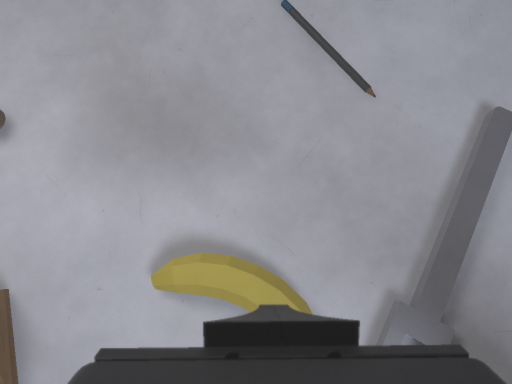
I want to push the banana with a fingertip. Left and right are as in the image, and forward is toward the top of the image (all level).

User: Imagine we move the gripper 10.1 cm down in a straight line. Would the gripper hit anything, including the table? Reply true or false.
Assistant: true
